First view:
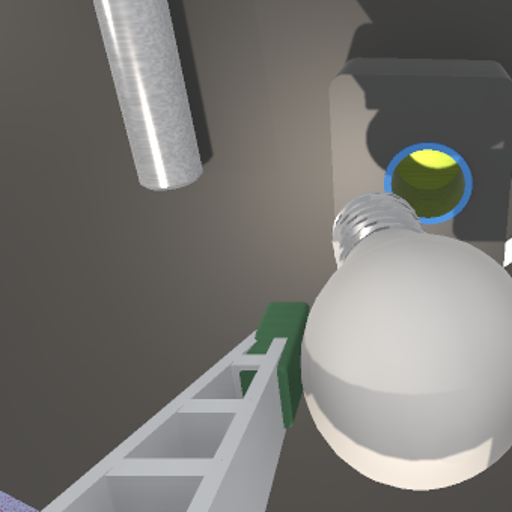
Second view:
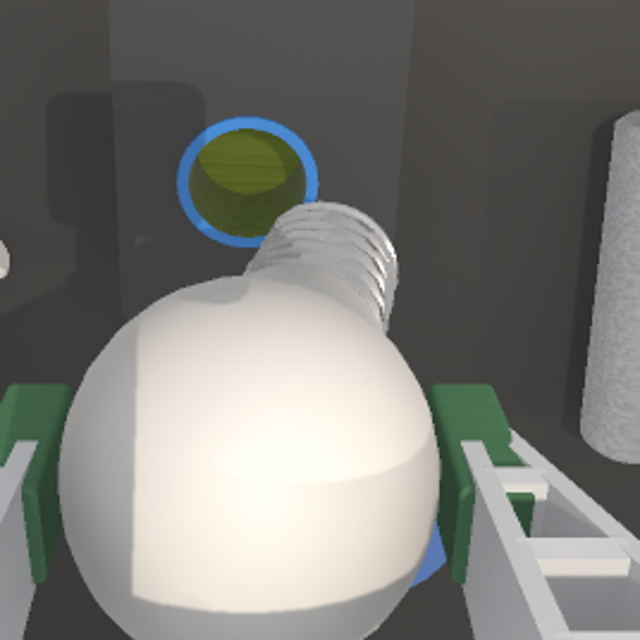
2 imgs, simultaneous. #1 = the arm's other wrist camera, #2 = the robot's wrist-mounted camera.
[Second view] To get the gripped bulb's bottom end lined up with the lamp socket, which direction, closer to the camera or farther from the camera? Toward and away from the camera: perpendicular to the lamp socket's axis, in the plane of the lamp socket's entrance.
closer
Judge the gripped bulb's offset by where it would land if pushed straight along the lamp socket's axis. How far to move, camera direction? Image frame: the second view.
2.1 mm toward the camera.
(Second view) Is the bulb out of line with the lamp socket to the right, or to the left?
right
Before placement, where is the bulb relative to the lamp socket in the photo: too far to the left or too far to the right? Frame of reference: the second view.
It's too far to the right.
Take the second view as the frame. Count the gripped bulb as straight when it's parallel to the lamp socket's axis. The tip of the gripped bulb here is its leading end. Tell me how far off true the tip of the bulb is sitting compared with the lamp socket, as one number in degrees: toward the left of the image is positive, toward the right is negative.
-15°
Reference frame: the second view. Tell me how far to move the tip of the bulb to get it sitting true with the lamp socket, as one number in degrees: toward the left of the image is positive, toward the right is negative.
15°
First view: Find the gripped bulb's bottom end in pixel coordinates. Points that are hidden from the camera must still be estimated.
(374, 229)
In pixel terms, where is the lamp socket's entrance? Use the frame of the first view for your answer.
(428, 184)
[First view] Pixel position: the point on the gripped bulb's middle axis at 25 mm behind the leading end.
(391, 273)
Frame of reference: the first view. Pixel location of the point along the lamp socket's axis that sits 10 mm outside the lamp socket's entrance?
(428, 196)
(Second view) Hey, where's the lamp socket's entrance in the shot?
(247, 184)
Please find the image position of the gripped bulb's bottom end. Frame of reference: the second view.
(330, 261)
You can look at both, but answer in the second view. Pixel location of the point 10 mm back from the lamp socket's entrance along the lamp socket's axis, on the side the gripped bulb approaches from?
(247, 202)
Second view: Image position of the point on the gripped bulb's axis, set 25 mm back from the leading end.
(301, 334)
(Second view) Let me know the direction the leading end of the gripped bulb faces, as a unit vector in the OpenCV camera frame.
[0.26, -0.36, 0.90]
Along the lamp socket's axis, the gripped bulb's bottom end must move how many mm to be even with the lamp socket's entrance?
35.6 mm
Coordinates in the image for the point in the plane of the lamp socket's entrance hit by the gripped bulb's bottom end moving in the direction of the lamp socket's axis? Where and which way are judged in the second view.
(317, 188)
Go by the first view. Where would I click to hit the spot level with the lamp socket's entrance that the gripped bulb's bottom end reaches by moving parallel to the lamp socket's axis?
(384, 182)
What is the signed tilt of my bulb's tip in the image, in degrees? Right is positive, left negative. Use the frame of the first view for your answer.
-15°
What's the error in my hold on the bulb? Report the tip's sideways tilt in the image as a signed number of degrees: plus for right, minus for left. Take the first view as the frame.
-15°
